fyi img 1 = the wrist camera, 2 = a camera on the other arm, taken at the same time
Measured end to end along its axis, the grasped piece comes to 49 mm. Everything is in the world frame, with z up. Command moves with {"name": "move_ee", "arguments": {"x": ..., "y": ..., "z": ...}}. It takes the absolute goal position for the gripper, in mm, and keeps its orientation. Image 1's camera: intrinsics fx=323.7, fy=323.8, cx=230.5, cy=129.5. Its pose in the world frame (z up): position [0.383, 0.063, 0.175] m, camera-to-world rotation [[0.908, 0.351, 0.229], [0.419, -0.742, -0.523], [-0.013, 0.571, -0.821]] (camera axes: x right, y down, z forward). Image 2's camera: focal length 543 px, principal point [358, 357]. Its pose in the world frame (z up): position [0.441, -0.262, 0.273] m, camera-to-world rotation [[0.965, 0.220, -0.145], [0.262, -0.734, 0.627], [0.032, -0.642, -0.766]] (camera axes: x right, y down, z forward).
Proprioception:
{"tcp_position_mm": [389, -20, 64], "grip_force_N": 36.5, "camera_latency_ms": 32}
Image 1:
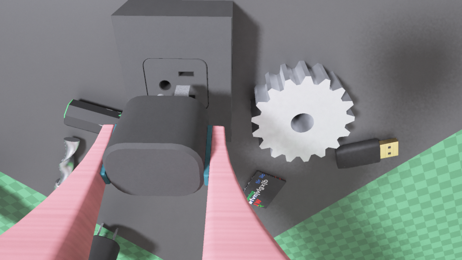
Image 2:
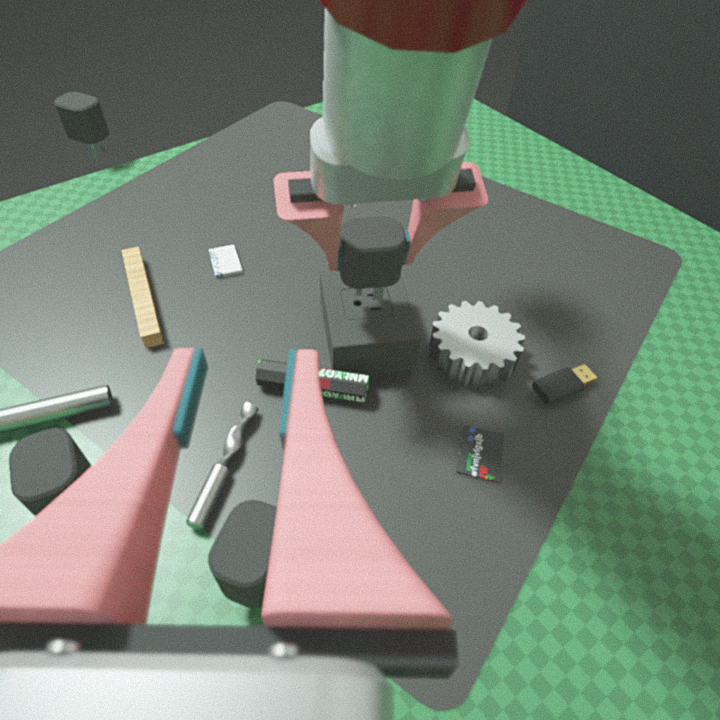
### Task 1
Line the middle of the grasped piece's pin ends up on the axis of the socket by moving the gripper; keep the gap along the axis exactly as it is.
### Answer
{"name": "move_ee", "arguments": {"x": 388, "y": -19, "z": 64}}
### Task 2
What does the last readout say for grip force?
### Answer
36.5 N
